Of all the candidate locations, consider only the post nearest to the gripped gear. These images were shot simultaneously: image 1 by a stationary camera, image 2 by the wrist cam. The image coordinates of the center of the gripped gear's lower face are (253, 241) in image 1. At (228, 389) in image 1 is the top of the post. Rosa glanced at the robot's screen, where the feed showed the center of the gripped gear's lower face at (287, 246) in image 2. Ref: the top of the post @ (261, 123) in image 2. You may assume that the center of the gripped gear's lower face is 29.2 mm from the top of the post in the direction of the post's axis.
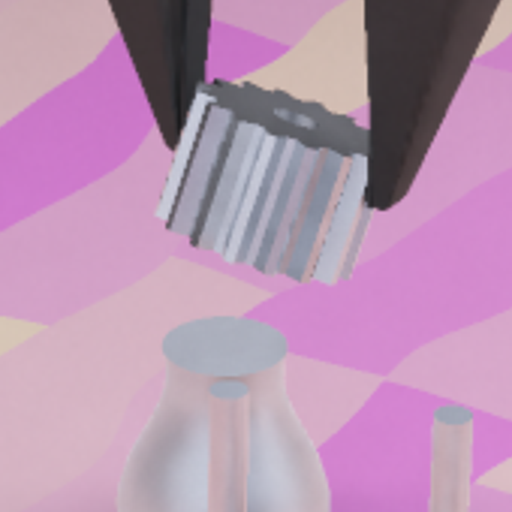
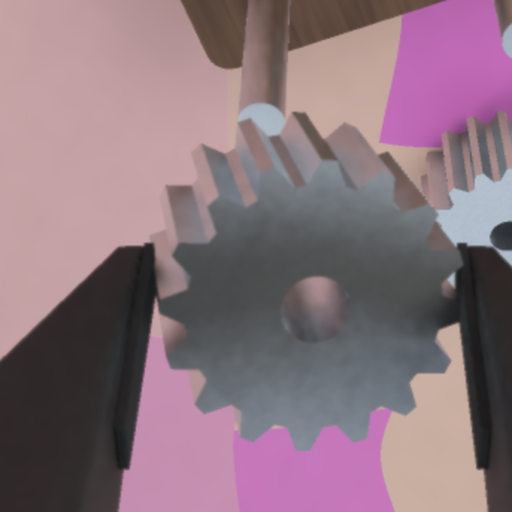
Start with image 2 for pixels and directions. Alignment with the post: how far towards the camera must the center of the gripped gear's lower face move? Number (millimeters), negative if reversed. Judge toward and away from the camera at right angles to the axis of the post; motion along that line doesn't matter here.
-1
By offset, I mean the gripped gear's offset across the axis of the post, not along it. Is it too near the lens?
Yes
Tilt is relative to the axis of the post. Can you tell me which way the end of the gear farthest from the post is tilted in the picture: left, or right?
Right
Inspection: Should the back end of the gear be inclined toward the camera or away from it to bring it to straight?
The back end should be inclined 19° away from the camera.
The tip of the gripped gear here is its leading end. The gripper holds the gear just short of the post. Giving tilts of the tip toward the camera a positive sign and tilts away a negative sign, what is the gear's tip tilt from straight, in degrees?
-19°
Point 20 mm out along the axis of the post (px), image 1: (230, 285)
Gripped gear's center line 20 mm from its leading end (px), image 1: (291, 130)
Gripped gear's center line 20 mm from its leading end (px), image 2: (312, 303)
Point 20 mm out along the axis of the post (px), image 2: (256, 205)
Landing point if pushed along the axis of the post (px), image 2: (291, 121)
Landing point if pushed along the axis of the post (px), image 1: (251, 395)
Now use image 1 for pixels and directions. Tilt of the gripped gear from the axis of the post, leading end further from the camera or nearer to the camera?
Nearer
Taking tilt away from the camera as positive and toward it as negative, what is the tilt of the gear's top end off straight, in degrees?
+11°
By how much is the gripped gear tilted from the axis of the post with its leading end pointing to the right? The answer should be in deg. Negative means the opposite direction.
-18
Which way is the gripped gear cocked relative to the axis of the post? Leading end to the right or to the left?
Left
